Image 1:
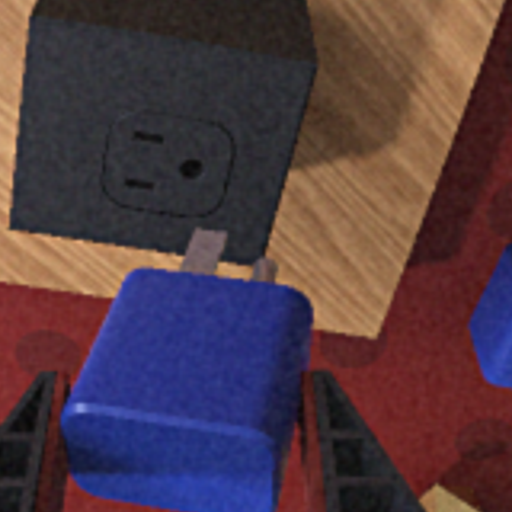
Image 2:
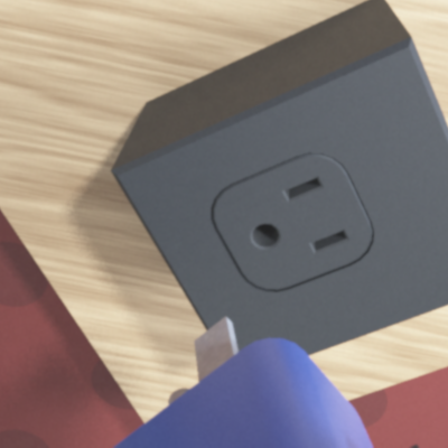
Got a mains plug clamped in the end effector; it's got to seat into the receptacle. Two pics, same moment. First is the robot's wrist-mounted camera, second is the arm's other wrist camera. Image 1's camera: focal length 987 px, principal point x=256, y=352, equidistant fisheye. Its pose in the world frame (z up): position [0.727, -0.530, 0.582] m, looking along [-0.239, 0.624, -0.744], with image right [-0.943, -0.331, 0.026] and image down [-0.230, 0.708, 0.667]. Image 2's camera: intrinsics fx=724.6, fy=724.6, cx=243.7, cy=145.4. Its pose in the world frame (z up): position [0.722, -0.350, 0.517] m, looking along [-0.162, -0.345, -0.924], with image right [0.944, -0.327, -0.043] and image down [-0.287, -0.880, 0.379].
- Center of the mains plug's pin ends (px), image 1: x=237, y=262
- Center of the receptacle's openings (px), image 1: x=167, y=165
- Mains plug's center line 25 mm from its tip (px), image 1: x=209, y=344
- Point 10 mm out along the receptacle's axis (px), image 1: x=165, y=189
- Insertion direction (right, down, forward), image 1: [-0.03, -0.67, 0.74]
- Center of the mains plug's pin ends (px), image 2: x=212, y=377
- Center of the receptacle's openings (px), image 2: x=292, y=225
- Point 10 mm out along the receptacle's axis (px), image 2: x=293, y=251
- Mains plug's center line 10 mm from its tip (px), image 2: x=217, y=416
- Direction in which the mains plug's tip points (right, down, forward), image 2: [-0.12, -0.25, 0.96]
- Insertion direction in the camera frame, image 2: [0.04, -0.38, 0.92]
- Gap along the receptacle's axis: 3.49 cm
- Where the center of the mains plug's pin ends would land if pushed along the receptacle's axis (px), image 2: x=226, y=260
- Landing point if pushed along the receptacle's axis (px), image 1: x=235, y=170

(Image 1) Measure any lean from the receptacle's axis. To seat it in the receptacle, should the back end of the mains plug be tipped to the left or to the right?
right

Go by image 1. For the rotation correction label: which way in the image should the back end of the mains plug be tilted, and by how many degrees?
Right, 12.1°

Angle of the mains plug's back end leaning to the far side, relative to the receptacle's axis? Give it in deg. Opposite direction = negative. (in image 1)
+0.8

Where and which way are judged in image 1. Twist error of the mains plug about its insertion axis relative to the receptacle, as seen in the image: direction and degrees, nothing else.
counterclockwise 11.4°

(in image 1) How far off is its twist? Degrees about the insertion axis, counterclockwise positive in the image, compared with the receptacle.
+11.4

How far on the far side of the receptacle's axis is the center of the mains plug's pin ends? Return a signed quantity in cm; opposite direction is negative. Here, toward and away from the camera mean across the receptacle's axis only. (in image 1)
+0.05
